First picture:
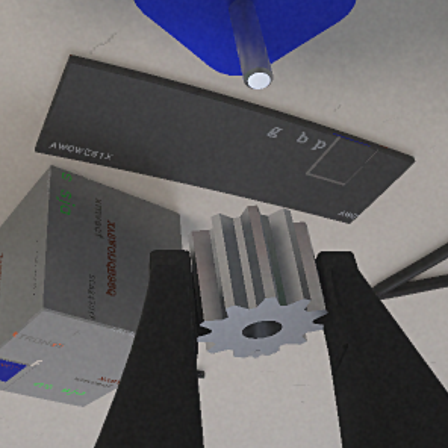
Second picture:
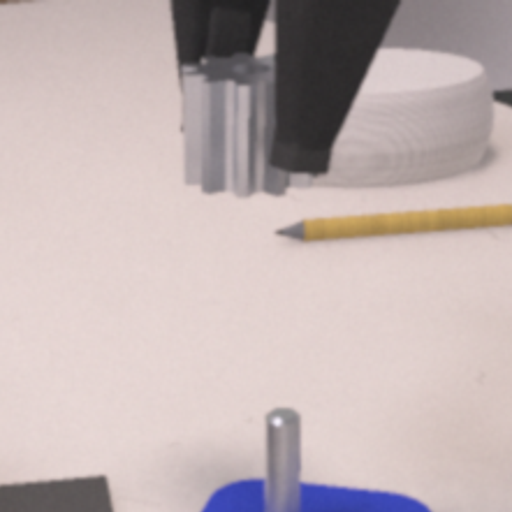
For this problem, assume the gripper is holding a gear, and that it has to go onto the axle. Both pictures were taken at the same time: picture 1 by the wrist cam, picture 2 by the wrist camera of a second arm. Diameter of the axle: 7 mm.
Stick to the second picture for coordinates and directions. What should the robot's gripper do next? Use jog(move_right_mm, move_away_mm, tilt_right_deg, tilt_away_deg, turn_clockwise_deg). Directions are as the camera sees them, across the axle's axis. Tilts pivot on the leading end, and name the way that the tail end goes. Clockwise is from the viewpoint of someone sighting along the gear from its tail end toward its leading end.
jog(6.2, -5.9, -1, 2, 0)
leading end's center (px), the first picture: (246, 243)
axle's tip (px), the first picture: (259, 80)
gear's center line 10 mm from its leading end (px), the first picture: (254, 288)
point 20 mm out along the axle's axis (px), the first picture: (273, 145)
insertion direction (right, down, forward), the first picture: [0.00, -0.87, 0.49]
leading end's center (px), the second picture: (249, 176)
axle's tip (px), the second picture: (283, 413)
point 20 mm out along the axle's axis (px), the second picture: (284, 312)
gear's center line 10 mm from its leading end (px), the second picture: (250, 118)
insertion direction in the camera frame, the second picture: [0.04, 0.86, 0.52]
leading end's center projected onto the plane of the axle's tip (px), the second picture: (250, 400)
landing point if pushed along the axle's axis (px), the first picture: (222, 87)
